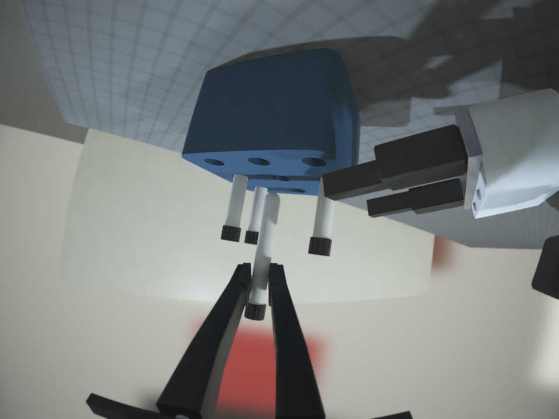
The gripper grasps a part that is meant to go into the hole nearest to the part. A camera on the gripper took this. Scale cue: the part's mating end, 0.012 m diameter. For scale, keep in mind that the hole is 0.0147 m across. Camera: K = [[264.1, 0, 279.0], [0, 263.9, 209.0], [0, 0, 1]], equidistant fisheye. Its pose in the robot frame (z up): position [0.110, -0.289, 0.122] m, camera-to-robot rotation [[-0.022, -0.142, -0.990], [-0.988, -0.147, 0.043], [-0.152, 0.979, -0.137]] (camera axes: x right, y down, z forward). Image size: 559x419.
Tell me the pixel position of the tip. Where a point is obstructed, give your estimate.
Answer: (273, 192)

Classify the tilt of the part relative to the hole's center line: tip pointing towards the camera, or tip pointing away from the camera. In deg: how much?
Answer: Away, 1.8°

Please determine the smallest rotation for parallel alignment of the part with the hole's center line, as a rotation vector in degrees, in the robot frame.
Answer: [0, -2, 0]

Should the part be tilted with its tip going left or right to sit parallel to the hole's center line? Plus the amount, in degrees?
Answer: 0.0°

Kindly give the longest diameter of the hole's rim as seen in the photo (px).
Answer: 20 px

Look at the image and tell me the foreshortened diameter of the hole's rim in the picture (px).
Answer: 5 px

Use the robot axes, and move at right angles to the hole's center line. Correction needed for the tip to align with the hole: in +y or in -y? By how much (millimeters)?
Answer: -y, 4.3 mm

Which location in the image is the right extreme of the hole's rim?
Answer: (291, 179)

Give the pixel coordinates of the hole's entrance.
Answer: (281, 178)

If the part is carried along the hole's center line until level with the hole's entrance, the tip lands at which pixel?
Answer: (275, 178)

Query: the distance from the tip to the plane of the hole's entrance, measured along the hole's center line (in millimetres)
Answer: 11.5 mm

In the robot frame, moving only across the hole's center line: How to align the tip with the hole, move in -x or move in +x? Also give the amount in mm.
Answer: Unclear from this view: somewhere between 6.0 mm -x and 6.0 mm +x. A closer look or another angle would help.

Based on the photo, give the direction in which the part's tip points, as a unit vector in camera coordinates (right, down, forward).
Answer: [0.15, -0.97, 0.17]

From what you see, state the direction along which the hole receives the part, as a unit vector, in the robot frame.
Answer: [0.00, 0.00, -1.00]

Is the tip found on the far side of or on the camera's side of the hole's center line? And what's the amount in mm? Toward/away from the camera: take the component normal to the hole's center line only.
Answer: Hard to tell from this view: probably between 4.0 mm to the camera's side and 9.0 mm to the far side. I'd look again from closer, or from another side.

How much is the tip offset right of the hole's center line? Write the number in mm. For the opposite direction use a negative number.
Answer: -4.2

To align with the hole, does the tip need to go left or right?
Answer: Right

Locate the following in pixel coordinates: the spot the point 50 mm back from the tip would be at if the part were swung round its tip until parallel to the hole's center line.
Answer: (263, 259)
